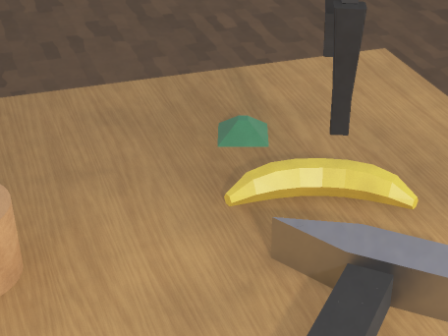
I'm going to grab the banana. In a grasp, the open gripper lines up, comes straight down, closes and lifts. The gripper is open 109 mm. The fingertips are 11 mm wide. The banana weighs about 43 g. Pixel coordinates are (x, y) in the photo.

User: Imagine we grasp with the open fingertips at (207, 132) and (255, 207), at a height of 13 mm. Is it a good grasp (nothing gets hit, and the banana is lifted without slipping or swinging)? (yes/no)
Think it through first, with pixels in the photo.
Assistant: Way in: clear.
The fingers overlap it by 5 mm from their tips.
They only catch its edge, so the first finger pushes it aside.
Answer: no
